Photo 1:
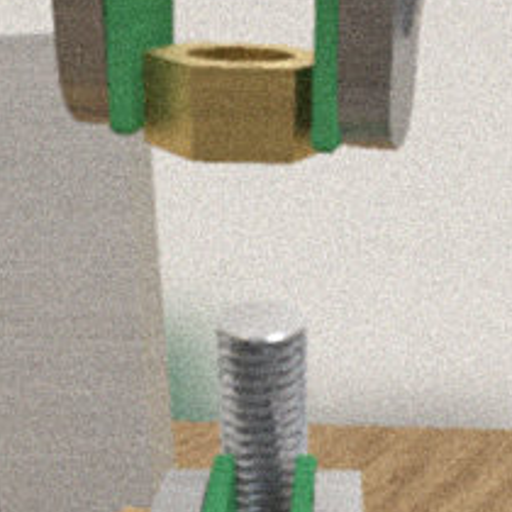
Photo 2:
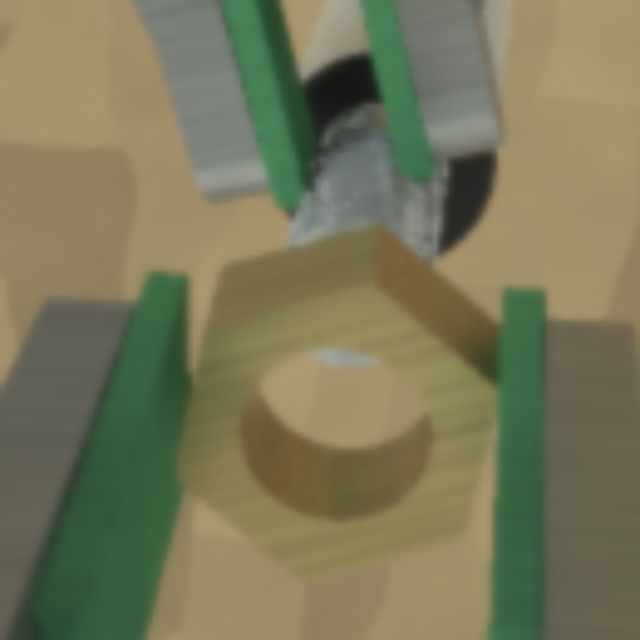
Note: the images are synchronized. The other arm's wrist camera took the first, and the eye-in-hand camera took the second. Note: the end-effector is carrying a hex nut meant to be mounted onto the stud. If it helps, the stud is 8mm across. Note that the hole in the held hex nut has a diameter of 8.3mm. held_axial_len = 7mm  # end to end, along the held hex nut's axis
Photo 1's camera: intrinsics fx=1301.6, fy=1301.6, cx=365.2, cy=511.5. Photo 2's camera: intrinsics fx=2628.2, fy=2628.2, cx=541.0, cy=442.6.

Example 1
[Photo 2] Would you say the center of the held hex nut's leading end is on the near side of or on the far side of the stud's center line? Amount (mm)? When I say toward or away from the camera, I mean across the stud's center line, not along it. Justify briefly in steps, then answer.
Photo 2: leading end at [347, 367], stud at [351, 296]
Photo 1: leading end at [240, 146], stud at [261, 317]
Let g be the gap along the axis, d the offset away from photo 2's camera, and s the offset to the right in photo 2
s ≈ 0.6 mm
In photo 2 it looks 3.1 mm out along the axis: 0.31 g + 0.95 d - 0.01 s = 3.1
In photo 1 it looks 13.1 mm out along the axis: 0.91 g + 0.37 d + 0.2 s = 13.1
Solving: g = 14.9 mm, d = -1.6 mm
=> near side, 1.6 mm
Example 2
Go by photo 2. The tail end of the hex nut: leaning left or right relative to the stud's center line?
right
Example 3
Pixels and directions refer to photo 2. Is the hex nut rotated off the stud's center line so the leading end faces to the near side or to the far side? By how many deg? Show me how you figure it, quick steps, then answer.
If it were straight, the hex nut would be seen about 20° from end-on
It's seen about 26° from end-on
Its tail end leans 26 - 20 = 6° to the far side, so its leading end points to the near side
=> near side, 6°
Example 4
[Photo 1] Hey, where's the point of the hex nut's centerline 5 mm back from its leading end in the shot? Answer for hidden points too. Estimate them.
[240, 79]
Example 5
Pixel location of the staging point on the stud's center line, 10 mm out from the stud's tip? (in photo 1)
[259, 203]
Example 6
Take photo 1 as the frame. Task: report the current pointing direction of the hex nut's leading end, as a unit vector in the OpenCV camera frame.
[-0.04, 0.89, 0.45]
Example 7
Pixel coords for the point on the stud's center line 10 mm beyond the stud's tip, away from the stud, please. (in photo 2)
[335, 361]
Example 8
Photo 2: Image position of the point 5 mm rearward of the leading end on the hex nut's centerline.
[339, 417]
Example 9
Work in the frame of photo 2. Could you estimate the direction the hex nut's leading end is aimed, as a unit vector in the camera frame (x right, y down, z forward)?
[0.00, -0.46, 0.89]
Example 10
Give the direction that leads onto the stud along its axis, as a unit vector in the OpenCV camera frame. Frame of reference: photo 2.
[0.01, -0.36, 0.93]
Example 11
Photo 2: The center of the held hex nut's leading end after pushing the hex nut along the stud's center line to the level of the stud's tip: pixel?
[369, 268]
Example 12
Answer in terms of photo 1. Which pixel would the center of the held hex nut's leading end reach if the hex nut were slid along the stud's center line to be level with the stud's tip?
[245, 324]
